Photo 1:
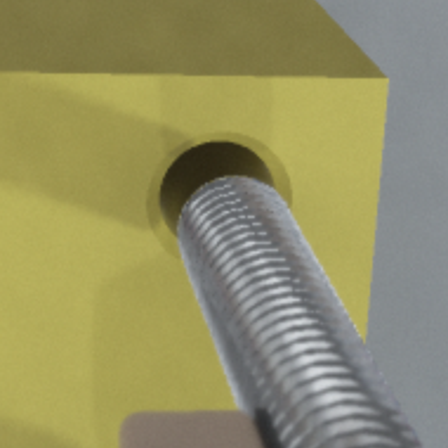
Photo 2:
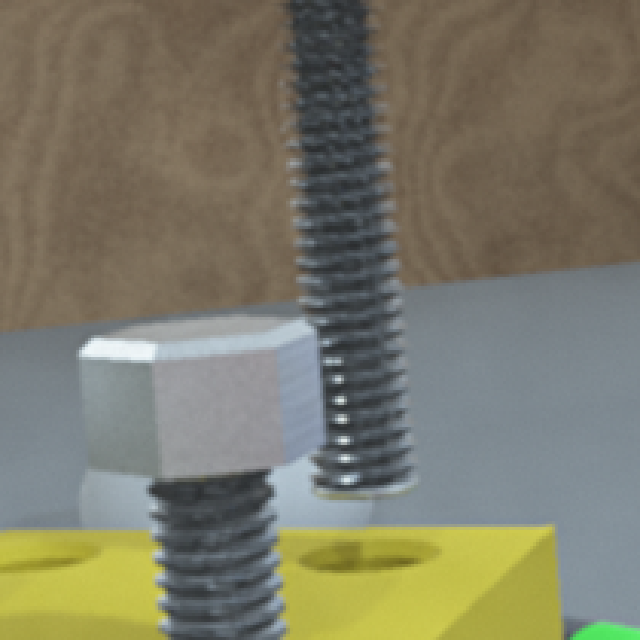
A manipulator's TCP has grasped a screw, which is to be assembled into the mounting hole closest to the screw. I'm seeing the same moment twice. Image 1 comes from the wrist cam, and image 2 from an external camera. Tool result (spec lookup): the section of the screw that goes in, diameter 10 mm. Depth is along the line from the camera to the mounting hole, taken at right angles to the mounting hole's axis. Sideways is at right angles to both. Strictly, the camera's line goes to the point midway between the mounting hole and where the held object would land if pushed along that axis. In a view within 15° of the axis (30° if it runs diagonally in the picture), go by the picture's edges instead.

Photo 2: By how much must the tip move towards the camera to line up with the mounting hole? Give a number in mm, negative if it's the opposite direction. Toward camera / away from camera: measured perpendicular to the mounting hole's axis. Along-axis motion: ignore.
-0.1
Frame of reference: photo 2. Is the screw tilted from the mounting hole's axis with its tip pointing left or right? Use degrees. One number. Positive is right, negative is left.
-0.1
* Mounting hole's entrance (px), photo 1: (219, 201)
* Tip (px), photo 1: (232, 227)
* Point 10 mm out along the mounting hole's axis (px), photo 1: (239, 245)
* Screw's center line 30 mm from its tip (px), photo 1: (312, 397)
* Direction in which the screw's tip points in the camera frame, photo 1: [-0.05, -0.24, 0.97]
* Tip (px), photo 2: (365, 489)
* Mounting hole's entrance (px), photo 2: (369, 555)
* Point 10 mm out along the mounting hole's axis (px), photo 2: (360, 446)
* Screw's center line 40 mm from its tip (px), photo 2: (330, 43)
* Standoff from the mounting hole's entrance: 6.0 mm
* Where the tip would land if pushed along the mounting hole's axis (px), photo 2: (370, 555)
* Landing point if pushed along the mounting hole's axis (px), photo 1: (220, 202)
